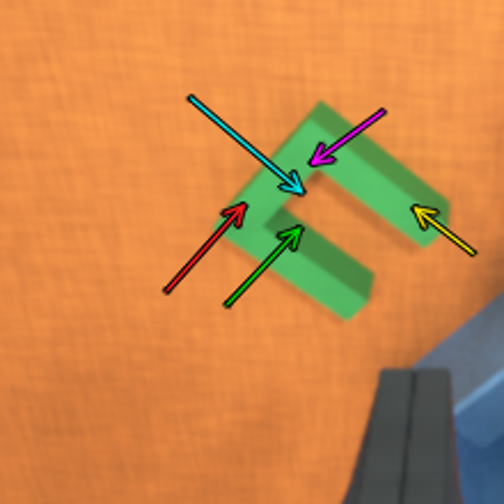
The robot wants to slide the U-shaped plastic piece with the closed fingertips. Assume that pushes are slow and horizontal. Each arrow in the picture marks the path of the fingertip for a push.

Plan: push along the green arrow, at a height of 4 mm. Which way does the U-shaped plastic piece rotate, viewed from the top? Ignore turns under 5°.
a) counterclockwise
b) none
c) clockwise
b
